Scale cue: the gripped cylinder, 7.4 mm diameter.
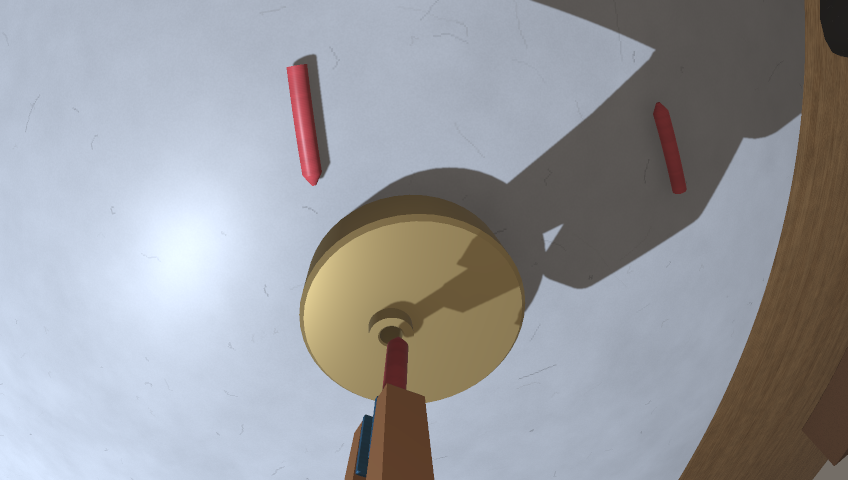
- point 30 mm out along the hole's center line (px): (397, 394)
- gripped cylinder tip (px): (398, 338)
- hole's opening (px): (391, 336)
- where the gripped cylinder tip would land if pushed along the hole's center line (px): (397, 335)
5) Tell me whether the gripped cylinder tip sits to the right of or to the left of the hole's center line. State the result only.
right
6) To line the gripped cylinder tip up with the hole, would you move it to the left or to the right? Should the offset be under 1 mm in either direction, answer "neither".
left
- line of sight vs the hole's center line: 36 deg
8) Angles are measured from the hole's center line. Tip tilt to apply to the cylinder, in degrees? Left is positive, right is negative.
+7°
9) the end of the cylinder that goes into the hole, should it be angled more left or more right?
left
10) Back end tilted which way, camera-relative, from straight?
Away from the camera.
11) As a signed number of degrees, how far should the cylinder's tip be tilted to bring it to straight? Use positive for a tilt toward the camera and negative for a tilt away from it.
-2°
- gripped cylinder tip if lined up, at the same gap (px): (391, 340)
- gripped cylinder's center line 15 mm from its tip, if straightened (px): (401, 365)
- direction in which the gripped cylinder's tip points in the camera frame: [0.00, -0.43, 0.90]
